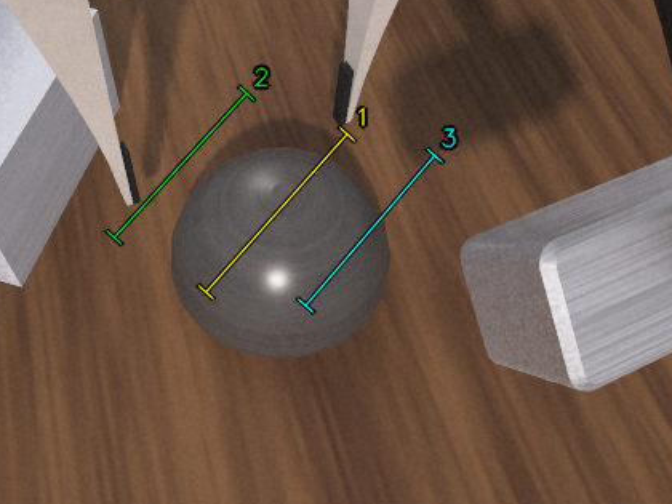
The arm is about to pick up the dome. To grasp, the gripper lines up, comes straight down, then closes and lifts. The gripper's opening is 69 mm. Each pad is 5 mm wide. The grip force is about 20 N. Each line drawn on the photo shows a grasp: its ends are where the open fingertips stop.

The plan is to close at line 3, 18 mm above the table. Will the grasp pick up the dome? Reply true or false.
false
